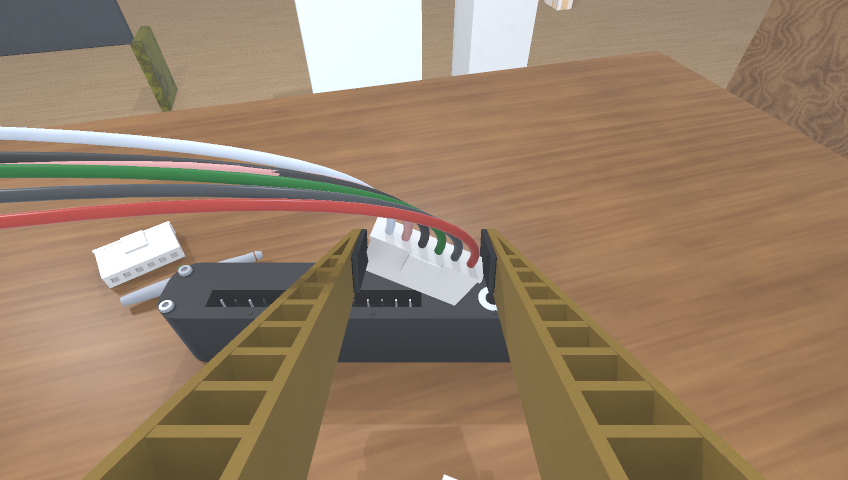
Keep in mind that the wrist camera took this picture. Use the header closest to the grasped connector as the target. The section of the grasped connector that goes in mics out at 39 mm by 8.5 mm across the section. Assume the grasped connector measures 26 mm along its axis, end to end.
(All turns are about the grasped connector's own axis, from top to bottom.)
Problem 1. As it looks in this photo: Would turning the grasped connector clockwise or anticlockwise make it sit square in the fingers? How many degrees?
anticlockwise, 16°
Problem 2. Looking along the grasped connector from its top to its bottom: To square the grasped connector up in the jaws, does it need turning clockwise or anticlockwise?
anticlockwise
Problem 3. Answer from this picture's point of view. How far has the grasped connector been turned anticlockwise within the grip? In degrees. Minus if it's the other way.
-16
